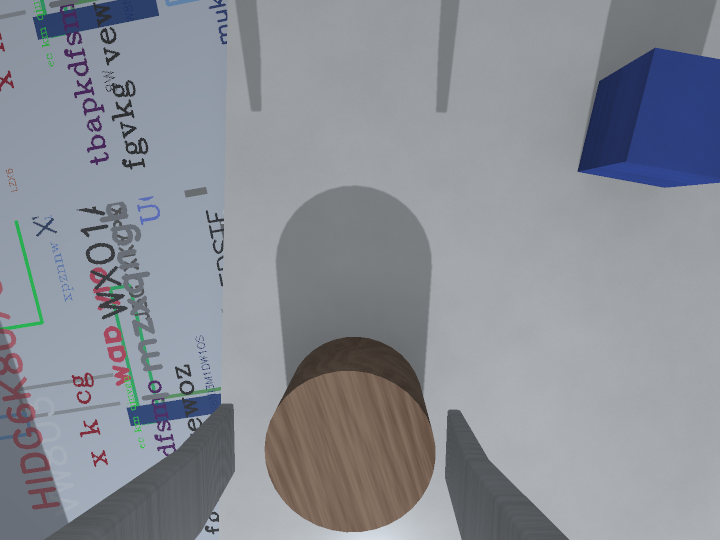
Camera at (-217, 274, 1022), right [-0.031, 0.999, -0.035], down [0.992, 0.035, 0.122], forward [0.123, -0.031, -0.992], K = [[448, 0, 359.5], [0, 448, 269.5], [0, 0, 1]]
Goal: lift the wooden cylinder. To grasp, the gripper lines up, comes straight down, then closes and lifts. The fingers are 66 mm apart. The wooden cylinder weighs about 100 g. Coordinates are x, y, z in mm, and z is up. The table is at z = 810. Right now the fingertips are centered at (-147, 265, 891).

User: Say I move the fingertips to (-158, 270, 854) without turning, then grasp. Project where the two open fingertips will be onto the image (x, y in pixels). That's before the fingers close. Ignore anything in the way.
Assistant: (275, 364) and (444, 368)

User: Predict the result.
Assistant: It slips out as the fingers close.
